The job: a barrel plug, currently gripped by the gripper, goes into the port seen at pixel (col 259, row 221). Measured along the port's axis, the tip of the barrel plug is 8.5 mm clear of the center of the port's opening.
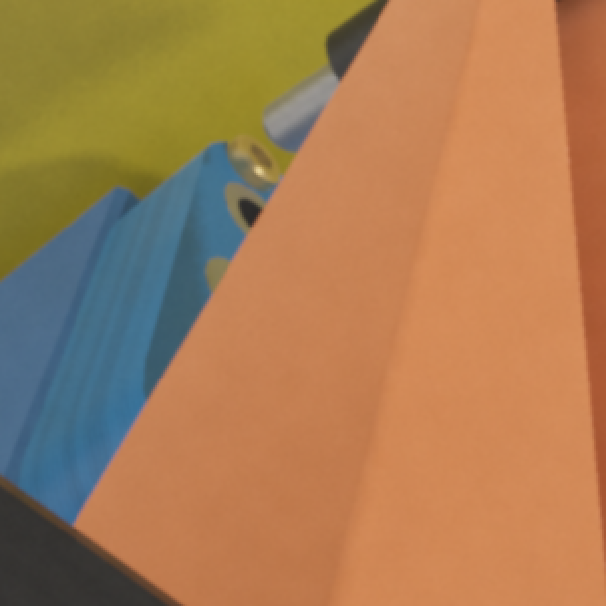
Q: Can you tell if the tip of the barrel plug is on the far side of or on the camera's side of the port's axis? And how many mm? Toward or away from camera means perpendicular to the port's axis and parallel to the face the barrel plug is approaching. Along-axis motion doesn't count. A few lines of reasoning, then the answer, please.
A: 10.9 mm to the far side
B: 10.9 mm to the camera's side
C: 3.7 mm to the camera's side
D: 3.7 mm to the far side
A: Tip at (278, 132), port at (259, 221)
Gap along the axis ≈ 8.5 mm
Pushed straight in, it lands at (211, 187)
Its miss has a component of 14.1 px towards the camera
Scale that way ≈ 3.81 px/mm
Offset = 14.1 / 3.81 = 3.7 mm
Answer: C

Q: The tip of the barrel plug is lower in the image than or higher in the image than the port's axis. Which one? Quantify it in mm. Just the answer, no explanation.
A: 5.7 mm higher

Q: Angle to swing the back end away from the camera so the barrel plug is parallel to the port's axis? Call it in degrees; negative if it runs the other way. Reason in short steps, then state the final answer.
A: If it were straight, the barrel plug would be seen about 72° from end-on
It's seen about 60° from end-on
Its back end leans 72 - 60 = 12° towards the camera, so its tip points away from the camera
Answer: 12

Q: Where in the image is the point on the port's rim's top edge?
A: (239, 198)

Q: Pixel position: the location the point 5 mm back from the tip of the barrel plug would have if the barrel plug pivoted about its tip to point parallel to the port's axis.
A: (317, 100)

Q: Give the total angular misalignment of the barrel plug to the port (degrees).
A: 12
